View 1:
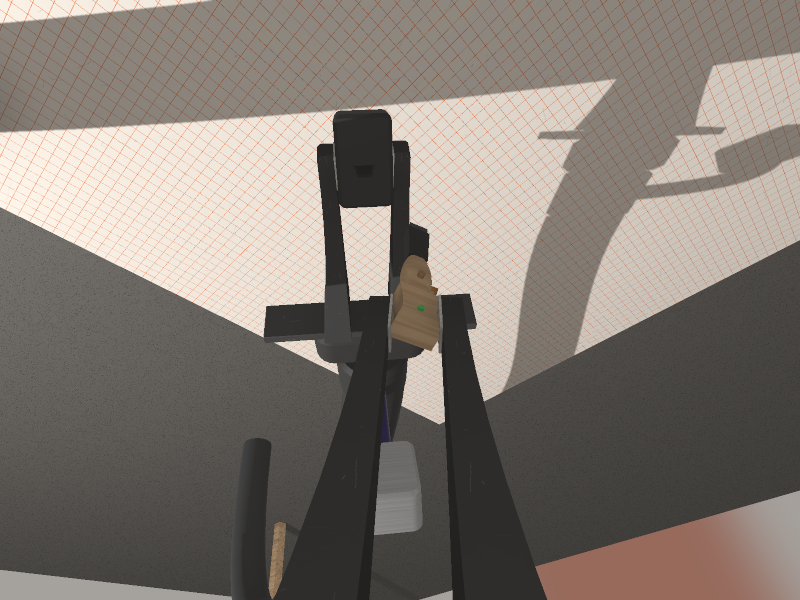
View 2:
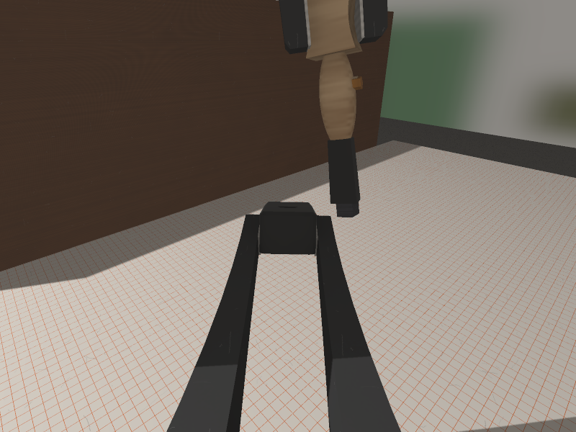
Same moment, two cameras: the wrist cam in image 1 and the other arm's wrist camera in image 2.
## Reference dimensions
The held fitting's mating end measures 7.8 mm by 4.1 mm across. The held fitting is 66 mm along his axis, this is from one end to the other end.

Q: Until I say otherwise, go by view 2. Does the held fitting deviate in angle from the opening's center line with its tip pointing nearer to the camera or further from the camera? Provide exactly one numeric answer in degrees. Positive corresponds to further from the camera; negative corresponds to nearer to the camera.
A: 8
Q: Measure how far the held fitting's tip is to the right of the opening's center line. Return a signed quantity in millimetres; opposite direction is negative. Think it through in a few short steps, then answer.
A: Tip at (346, 215), opening at (287, 207)
Gap along the axis ≈ 0.6 mm
Pushed straight in, it lands at (346, 217)
Its miss has a component of 58.3 px to the right
Scale that way ≈ 2.68 px/mm
Offset = 58.3 / 2.68 = 21.8 mm
Answer: 21.8
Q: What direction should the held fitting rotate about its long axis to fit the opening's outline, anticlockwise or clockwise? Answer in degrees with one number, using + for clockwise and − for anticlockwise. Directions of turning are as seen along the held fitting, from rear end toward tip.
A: -25
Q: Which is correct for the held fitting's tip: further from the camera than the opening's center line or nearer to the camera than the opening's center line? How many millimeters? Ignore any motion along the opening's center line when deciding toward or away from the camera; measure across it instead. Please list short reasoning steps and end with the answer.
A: Tip at (346, 215), opening at (287, 207)
Gap along the axis ≈ 0.6 mm
Pushed straight in, it lands at (346, 217)
Its miss has a component of 8.5 px nearer to the camera
Scale that way ≈ 0.38 px/mm
Offset = 8.5 / 0.38 = 22.4 mm
Answer: 22.4 mm nearer
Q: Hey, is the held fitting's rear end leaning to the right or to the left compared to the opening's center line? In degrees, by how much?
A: 7° left
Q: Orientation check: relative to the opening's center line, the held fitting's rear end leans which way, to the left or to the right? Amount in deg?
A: 7° left
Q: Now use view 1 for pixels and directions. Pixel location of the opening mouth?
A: (364, 171)
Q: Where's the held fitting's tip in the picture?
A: (416, 229)
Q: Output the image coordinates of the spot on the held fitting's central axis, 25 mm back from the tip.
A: (416, 260)
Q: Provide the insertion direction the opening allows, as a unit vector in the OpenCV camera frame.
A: [-0.08, -0.46, 0.88]
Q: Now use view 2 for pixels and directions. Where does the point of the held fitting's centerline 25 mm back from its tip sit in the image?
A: (340, 140)
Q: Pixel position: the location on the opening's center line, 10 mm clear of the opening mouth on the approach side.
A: (288, 182)
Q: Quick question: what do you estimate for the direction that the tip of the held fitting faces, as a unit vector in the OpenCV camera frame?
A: [0.13, 0.95, 0.29]
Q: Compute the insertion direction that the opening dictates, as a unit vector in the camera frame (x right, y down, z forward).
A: [-0.01, 0.99, 0.16]
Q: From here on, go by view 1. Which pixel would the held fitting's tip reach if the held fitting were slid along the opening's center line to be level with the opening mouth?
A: (416, 228)
